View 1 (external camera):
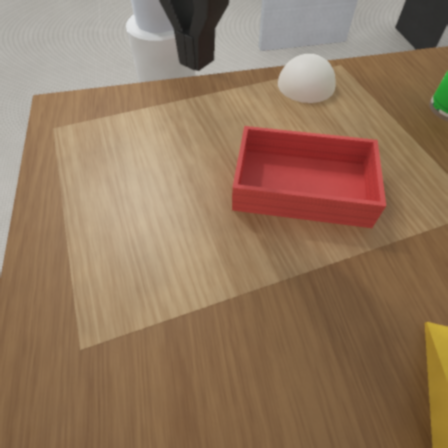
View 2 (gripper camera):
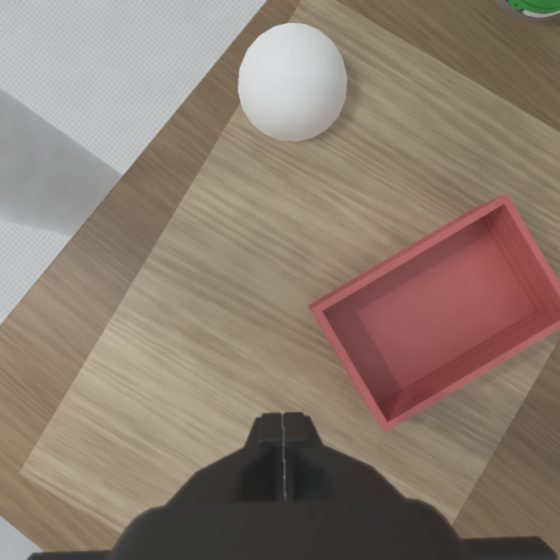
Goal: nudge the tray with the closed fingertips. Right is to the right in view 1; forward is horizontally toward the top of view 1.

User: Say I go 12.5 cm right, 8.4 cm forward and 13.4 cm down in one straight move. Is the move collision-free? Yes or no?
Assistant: No
